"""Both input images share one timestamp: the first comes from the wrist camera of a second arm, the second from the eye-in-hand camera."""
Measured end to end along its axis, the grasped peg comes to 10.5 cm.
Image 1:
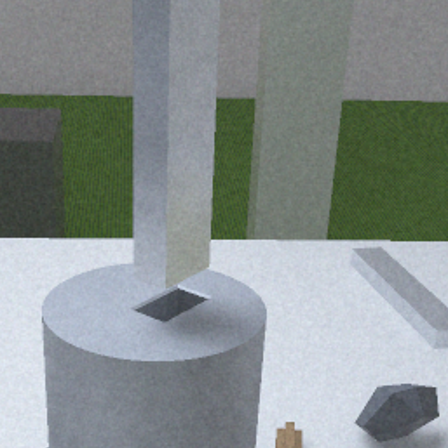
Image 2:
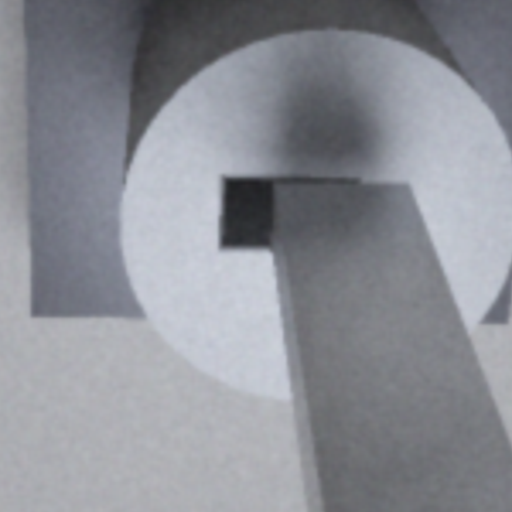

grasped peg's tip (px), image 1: (172, 273)
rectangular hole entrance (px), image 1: (171, 302)
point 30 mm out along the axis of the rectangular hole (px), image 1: (174, 190)
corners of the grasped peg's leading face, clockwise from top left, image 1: (133, 279), (178, 257), (209, 267), (165, 289)
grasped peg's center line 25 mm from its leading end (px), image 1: (174, 172)
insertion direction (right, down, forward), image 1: [-0.03, 0.88, 0.48]
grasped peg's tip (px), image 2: (339, 216)
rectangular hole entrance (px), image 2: (289, 214)
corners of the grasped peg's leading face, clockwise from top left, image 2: (273, 183), (409, 182), (404, 249), (271, 250)
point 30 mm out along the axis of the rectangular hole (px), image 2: (308, 305)
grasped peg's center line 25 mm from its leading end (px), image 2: (360, 299)
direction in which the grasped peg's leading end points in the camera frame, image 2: [-0.01, -0.44, 0.90]
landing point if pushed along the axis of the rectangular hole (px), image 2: (330, 186)
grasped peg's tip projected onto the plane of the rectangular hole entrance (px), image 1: (171, 315)
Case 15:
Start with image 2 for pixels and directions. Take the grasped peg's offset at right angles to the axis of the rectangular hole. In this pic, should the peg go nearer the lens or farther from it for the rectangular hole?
Farther
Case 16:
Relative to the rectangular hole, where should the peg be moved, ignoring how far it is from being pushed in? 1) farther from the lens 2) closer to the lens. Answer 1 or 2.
1
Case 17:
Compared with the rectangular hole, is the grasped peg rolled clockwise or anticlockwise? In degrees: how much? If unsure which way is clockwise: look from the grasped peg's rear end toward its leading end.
2° anticlockwise
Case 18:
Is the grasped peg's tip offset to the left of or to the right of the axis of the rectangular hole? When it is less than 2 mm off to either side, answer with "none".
right
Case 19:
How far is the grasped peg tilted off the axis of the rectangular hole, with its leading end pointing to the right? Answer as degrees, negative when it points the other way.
1
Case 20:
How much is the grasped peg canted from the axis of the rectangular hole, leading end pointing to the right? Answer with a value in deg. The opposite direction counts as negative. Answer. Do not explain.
1
